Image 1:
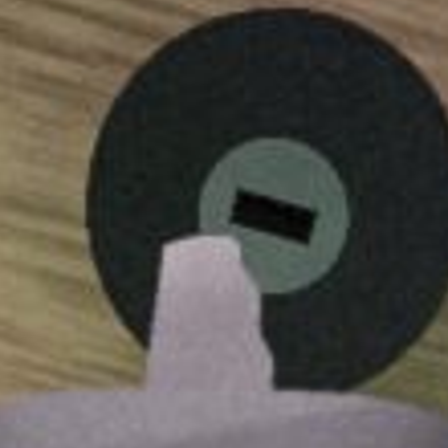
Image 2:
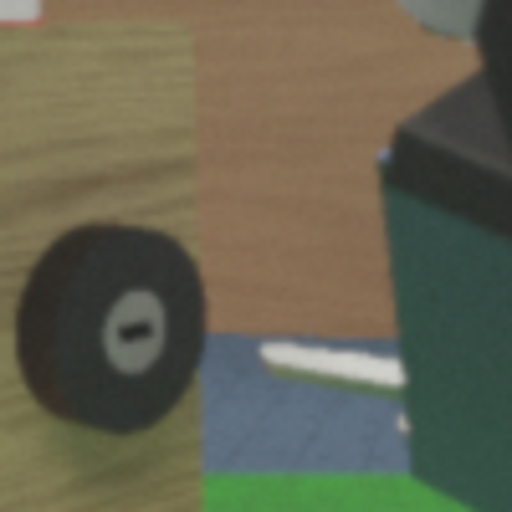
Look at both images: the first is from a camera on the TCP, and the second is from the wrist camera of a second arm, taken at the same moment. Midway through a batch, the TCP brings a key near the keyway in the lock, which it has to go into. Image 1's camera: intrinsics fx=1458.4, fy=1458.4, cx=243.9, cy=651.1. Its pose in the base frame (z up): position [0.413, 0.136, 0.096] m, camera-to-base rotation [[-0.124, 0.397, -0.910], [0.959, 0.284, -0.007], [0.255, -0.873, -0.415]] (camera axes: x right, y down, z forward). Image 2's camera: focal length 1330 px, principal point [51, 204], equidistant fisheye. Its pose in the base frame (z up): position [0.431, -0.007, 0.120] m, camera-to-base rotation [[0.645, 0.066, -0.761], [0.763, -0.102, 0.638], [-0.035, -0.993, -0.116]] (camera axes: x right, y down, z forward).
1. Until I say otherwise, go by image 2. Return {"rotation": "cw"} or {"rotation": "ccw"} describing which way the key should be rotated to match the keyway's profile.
{"rotation": "cw"}
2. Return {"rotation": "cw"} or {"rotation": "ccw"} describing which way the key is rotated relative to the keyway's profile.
{"rotation": "ccw"}
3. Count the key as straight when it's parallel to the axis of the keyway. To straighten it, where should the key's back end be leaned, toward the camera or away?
It should be leaned toward the camera.
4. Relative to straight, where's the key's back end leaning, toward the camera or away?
It's leaning away from the camera.
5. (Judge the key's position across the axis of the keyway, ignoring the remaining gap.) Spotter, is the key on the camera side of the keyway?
Yes
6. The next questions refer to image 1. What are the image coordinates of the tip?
[215, 253]
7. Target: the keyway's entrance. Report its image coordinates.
[273, 217]
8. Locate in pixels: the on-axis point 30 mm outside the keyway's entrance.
[223, 276]
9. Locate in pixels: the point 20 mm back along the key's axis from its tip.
[213, 340]
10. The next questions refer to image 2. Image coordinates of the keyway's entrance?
[135, 331]
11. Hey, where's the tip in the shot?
[264, 355]
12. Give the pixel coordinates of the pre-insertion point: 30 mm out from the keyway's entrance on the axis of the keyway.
[290, 361]
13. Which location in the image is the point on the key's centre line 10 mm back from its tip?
[329, 367]
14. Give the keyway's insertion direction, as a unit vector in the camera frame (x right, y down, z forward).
[-0.65, -0.07, 0.76]
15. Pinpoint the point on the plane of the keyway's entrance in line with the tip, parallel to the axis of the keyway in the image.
[129, 329]
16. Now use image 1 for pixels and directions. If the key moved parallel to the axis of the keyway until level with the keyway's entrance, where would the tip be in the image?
[261, 205]
